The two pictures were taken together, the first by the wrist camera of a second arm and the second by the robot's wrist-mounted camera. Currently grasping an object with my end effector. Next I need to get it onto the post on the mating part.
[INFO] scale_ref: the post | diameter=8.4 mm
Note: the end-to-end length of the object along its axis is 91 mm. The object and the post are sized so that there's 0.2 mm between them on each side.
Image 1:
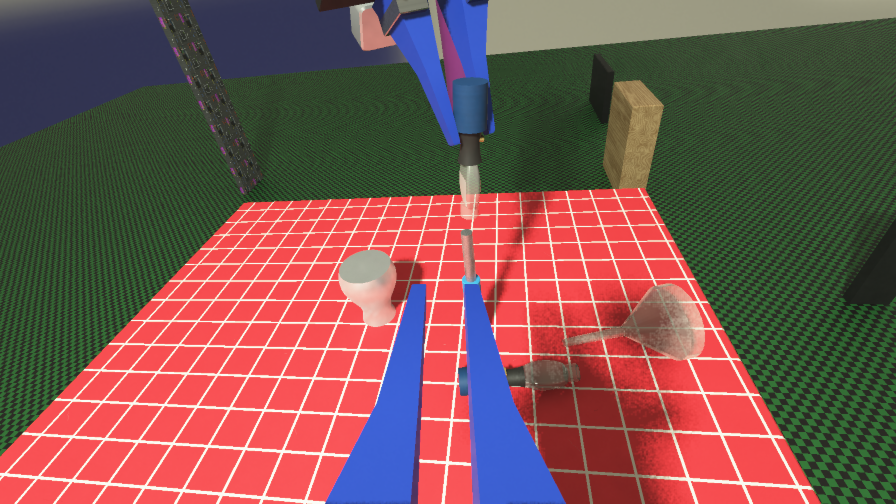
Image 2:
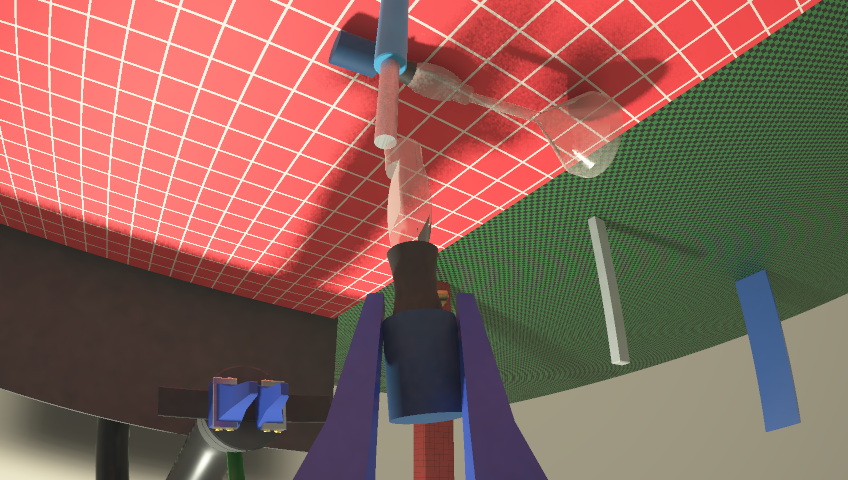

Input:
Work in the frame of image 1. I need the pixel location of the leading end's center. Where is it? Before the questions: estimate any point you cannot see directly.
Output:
(469, 215)
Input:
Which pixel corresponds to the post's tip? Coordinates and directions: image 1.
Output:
(466, 232)
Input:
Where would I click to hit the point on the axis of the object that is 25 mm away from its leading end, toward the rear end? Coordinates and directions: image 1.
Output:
(469, 183)
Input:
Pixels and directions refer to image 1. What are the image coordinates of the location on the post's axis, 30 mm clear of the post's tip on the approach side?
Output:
(462, 195)
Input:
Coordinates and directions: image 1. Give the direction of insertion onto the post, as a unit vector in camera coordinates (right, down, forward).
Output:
[0.11, 0.80, 0.60]
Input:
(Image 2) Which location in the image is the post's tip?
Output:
(385, 142)
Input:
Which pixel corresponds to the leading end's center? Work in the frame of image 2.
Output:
(402, 149)
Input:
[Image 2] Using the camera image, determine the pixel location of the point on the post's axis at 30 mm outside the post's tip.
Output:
(381, 209)
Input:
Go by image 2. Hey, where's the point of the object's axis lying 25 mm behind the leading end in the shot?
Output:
(408, 208)
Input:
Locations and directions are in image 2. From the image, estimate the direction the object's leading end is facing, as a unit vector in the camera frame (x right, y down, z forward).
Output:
[-0.09, -0.87, 0.48]
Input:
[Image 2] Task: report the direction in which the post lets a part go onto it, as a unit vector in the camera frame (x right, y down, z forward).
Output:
[0.00, -0.88, 0.48]
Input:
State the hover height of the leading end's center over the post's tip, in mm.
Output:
8.6
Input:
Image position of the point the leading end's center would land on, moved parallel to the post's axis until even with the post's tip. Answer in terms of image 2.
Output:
(403, 131)
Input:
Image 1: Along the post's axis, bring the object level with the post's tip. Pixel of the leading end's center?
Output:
(470, 225)
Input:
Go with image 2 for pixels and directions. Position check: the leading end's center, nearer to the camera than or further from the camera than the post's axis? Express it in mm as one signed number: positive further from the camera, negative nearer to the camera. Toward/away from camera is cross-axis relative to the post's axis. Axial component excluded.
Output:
-6.5
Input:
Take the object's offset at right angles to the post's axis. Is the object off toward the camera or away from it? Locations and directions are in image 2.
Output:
toward
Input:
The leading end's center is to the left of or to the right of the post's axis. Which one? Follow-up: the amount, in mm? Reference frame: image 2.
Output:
6.4 mm right
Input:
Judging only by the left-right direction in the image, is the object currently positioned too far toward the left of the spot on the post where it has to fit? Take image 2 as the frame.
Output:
No
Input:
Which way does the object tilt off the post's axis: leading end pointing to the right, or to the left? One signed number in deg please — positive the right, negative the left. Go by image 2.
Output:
-5
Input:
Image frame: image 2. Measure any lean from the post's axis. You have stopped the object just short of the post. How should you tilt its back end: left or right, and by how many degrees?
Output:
Left, 5°
